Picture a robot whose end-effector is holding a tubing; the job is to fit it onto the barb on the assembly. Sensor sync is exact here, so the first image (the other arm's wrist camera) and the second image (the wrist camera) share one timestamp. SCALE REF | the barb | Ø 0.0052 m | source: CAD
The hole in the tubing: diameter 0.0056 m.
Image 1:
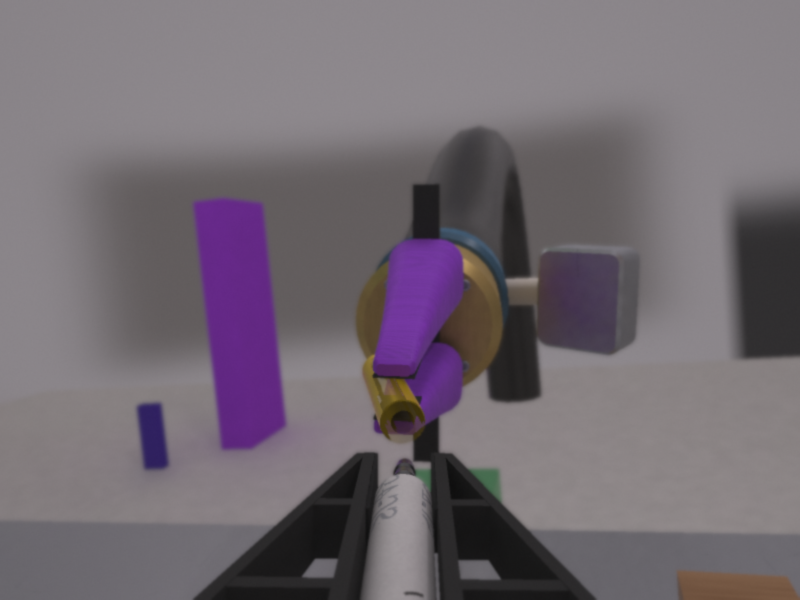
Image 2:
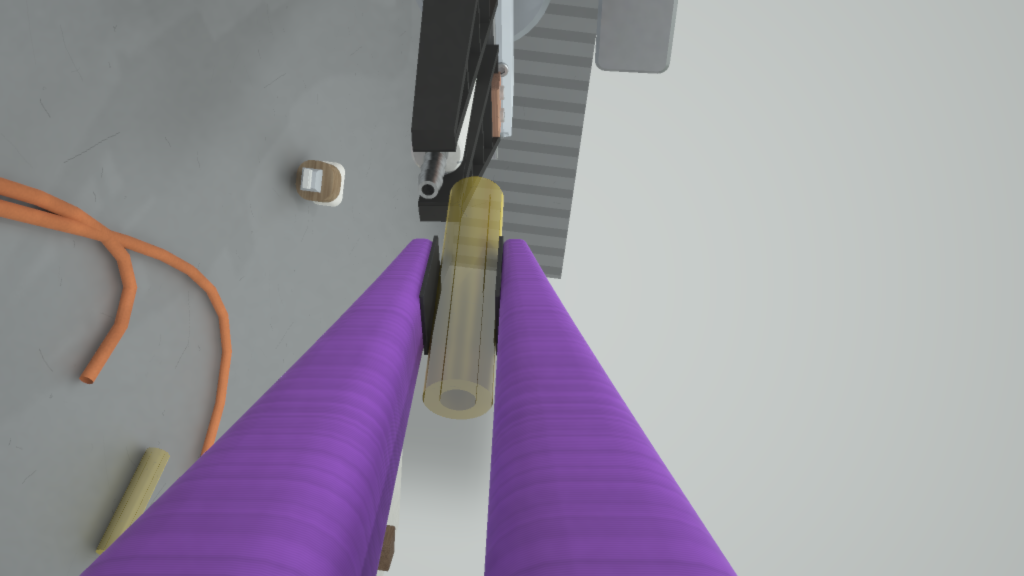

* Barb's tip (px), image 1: [404, 466]
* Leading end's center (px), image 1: [402, 422]
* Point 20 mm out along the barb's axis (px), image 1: [406, 435]
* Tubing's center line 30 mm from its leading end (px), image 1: [386, 386]
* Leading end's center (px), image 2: [476, 197]
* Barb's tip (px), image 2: [428, 189]
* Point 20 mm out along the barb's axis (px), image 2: [414, 244]
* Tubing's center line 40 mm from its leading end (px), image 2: [461, 357]
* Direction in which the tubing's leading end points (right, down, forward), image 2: [0.02, -0.72, 0.69]
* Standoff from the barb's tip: 2.0 mm
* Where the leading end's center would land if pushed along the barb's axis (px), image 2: [477, 192]
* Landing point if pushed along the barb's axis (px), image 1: [402, 425]
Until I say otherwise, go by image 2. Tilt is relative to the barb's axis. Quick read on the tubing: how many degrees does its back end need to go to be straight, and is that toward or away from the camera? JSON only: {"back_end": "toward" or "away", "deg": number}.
{"back_end": "toward", "deg": 10}
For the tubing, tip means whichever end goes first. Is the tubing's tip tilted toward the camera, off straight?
Yes.
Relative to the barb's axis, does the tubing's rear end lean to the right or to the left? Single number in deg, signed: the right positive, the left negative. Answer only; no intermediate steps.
2
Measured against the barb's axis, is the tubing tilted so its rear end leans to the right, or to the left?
Right
